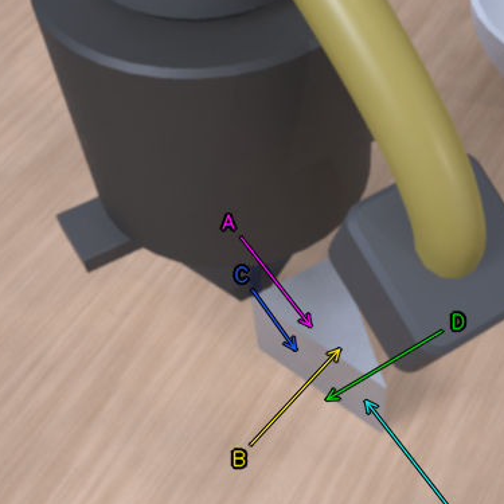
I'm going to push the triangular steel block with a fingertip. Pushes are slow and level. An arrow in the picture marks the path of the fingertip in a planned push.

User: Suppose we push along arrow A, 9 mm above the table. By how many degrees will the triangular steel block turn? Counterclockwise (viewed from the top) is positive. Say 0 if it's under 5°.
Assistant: 0
